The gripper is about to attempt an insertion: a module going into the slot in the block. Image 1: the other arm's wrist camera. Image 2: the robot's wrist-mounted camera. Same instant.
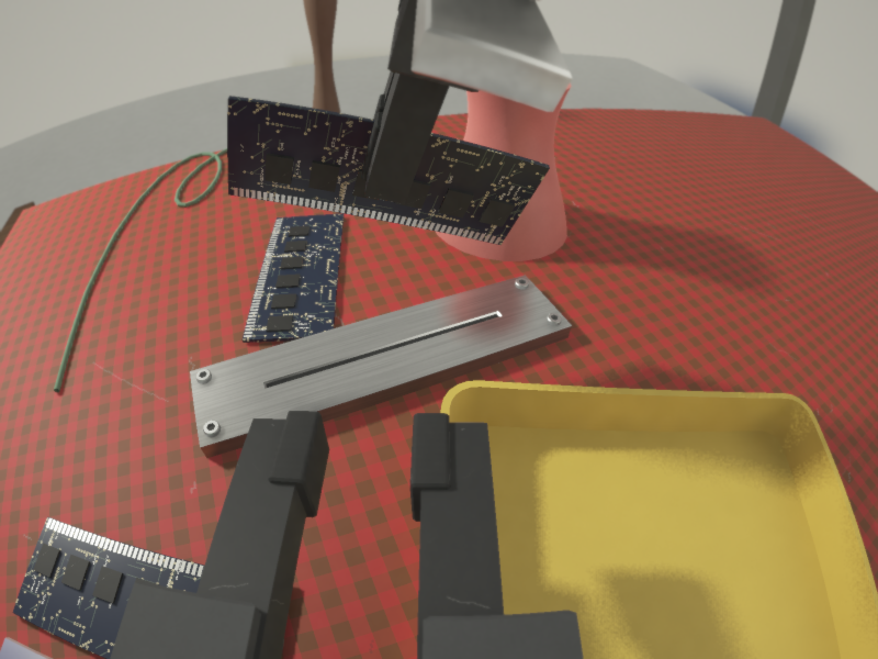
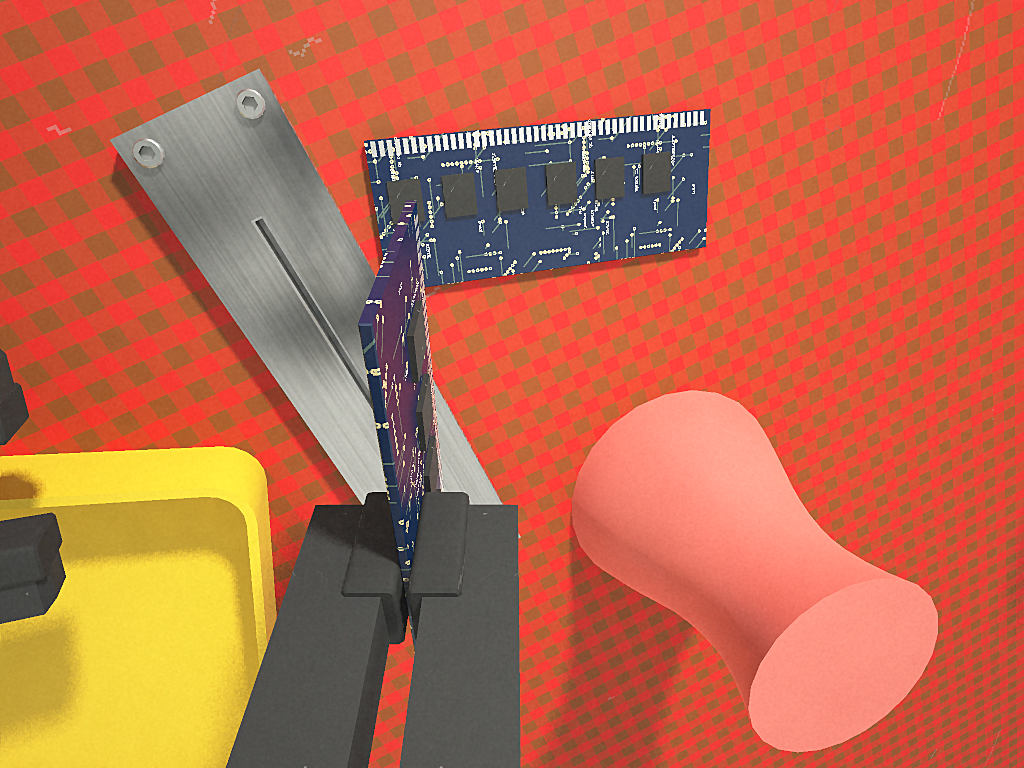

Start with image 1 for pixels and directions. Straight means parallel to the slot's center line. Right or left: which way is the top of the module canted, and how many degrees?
Right, 13 degrees

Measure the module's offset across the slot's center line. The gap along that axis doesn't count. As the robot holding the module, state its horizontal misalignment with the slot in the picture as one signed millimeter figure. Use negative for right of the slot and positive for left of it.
+4.7 mm

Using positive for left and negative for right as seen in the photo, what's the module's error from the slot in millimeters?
+4.7 mm

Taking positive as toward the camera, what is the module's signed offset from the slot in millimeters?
-14.6 mm

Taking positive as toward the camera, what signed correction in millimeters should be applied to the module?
+14.6 mm

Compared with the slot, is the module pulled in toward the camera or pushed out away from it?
Pushed out

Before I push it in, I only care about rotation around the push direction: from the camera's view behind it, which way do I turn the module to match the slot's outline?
Counterclockwise

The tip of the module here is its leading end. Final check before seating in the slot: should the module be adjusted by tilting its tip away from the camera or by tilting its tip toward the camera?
It should be adjusted by tilting its tip 16° toward the camera.

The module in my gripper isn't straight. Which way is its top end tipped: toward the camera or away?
Toward the camera.

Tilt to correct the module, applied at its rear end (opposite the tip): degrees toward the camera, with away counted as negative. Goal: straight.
-16°
